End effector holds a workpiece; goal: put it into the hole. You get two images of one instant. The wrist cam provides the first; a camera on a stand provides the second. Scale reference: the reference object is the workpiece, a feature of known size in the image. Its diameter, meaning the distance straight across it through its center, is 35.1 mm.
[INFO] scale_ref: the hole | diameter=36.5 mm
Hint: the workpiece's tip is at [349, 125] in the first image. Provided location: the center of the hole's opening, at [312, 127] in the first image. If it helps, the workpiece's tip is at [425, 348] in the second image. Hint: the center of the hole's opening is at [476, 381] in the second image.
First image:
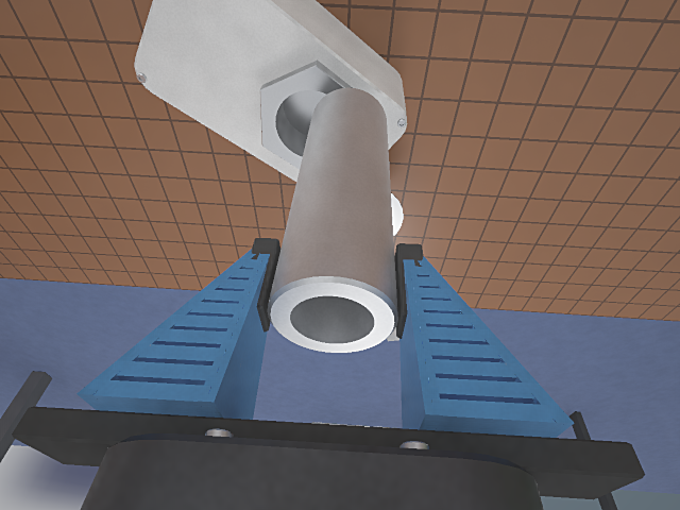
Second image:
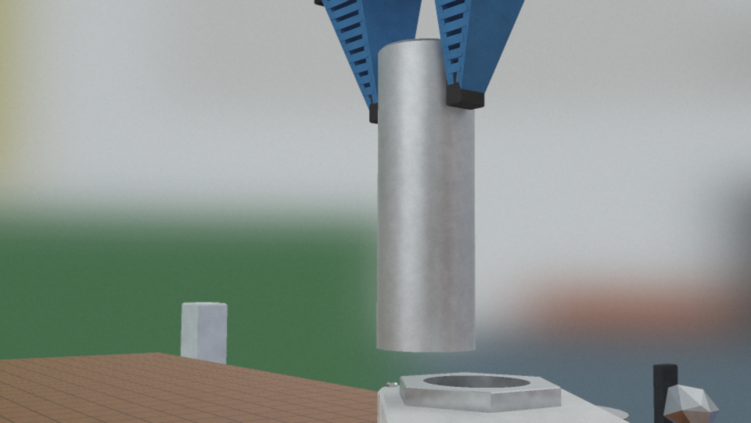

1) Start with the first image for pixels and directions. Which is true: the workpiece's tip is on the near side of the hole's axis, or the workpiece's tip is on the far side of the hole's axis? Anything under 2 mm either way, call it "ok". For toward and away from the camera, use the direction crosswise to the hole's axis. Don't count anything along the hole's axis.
Near side
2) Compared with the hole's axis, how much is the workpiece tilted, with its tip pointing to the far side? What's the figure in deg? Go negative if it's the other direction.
0
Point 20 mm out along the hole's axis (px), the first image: [307, 148]
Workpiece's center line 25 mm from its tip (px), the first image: [346, 154]
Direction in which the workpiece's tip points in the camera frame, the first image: [0.06, -0.72, 0.69]
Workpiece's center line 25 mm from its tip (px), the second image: [425, 277]
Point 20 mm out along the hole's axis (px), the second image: [476, 322]
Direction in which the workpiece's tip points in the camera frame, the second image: [-0.01, 1.00, -0.08]
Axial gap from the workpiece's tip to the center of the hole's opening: 0.0103 m
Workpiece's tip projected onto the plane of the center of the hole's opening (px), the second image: [425, 377]
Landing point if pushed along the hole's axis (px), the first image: [349, 115]
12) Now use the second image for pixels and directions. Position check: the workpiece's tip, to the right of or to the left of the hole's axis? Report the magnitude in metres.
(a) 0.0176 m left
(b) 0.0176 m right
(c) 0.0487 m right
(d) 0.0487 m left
a
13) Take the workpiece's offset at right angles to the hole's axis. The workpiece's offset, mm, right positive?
-17.6 mm
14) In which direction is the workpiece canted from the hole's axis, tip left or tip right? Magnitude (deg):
0°
